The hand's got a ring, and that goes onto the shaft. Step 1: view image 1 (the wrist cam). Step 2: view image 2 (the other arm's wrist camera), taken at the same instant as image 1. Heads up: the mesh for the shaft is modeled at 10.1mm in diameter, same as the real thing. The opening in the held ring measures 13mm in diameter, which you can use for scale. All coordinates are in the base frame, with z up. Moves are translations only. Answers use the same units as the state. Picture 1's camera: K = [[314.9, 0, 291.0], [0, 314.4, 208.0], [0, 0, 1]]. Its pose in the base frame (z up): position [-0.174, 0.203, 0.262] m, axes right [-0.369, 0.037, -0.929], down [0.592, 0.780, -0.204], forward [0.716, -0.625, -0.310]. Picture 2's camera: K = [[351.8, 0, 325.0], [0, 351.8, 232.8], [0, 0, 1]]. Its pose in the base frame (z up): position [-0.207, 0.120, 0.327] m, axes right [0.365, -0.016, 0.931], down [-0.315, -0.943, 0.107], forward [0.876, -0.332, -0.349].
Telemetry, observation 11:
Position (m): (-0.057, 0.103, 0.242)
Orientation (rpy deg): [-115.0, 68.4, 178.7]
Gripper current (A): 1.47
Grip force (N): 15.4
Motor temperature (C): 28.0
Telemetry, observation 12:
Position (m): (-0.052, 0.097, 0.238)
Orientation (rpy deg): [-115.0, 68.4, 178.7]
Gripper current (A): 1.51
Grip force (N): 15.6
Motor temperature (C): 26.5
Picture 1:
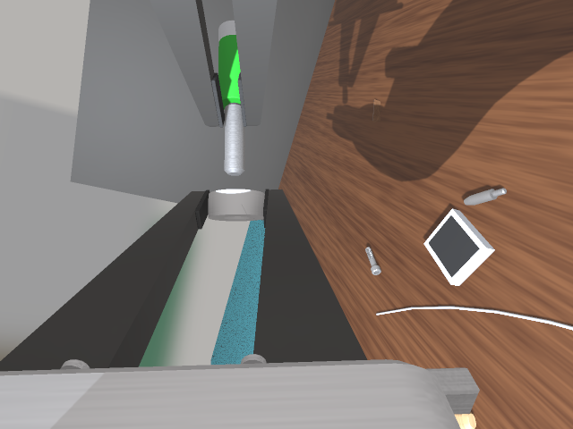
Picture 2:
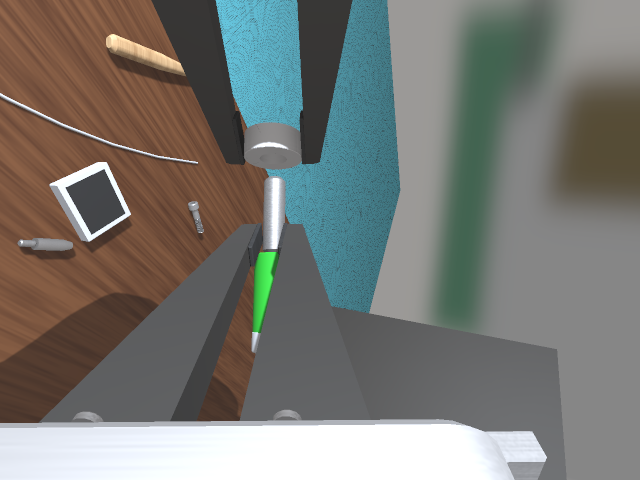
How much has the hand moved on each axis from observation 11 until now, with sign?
(0.005, -0.006, -0.004)

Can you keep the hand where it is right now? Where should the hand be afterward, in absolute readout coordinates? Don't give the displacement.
(-0.052, 0.097, 0.238)
